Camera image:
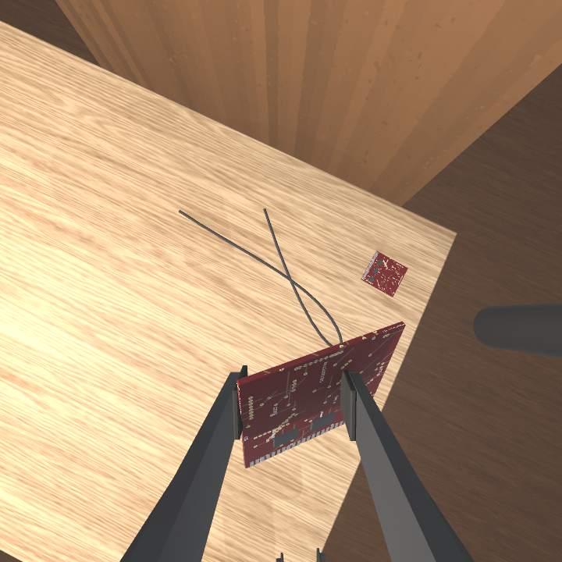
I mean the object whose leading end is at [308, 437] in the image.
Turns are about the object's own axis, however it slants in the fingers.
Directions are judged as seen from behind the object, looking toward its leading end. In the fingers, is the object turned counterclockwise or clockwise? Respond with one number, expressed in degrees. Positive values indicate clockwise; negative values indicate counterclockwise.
-25
